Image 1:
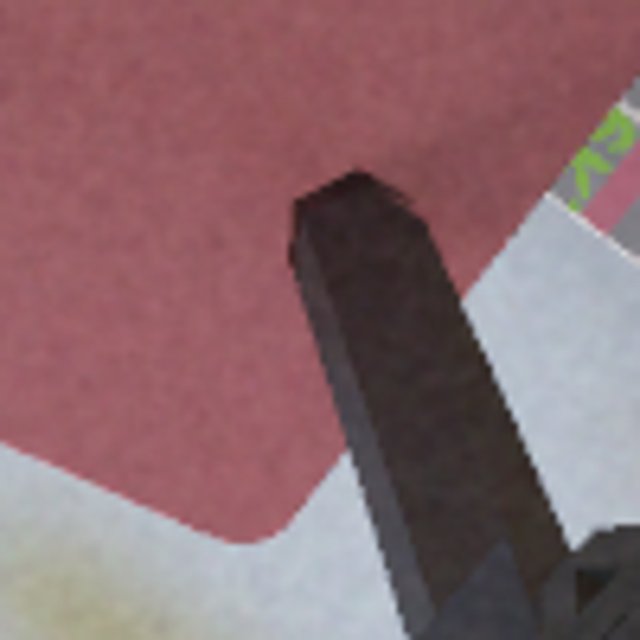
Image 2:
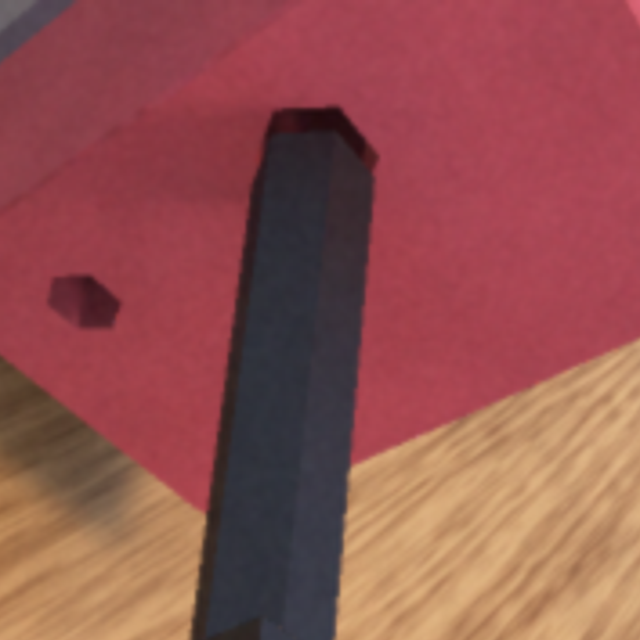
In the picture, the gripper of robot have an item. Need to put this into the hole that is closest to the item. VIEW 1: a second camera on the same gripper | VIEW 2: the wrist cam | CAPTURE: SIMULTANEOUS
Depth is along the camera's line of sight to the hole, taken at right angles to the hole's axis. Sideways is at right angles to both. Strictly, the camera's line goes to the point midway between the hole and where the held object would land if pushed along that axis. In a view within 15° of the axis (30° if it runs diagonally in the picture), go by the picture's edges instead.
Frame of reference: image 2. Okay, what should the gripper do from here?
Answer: It's lined up and straight, so push it straight in.

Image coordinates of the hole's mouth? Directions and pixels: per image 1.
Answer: [351, 233]

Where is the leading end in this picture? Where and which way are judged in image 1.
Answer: [358, 247]

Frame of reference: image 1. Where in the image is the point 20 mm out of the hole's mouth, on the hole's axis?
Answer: [411, 360]

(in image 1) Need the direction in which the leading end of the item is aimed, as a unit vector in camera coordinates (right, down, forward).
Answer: [-0.13, -0.67, 0.73]

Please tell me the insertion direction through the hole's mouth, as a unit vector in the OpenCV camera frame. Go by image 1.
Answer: [-0.17, -0.67, 0.73]

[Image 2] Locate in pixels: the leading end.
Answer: [313, 179]

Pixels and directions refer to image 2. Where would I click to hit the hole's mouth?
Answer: [316, 158]

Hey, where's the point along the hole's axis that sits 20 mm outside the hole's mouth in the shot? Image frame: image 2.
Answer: [289, 328]

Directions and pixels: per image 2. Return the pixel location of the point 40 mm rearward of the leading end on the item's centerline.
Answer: [271, 555]

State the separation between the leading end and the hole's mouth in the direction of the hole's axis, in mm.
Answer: 2.6 mm

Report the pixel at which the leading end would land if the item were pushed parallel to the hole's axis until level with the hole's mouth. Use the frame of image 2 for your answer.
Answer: [316, 158]

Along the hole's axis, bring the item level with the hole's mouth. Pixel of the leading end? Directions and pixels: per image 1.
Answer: [351, 233]
